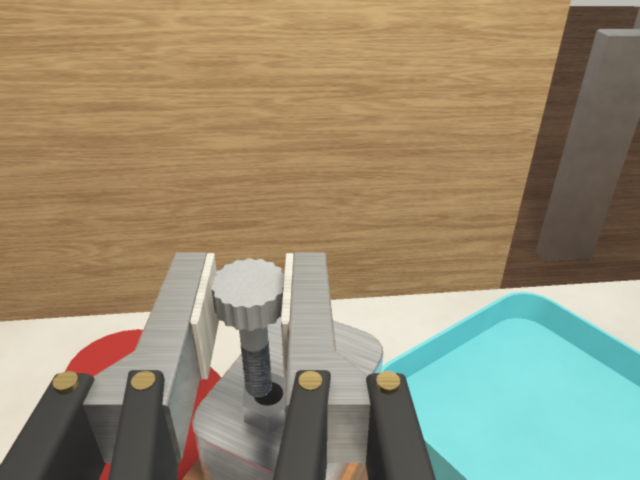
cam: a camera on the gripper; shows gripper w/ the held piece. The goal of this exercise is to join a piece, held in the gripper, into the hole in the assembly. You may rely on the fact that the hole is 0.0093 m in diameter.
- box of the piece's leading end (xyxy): [245, 376, 271, 397]
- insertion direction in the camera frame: [0.00, 0.81, 0.59]
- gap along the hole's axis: 8 mm
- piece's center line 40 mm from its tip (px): (249, 283)
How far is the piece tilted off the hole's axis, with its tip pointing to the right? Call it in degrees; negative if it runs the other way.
0.0
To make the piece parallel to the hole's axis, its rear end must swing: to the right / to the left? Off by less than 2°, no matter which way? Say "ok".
ok
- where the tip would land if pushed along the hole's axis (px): (260, 405)
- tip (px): (258, 387)
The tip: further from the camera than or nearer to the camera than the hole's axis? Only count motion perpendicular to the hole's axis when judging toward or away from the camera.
nearer
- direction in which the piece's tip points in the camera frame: [0.00, 0.81, 0.59]
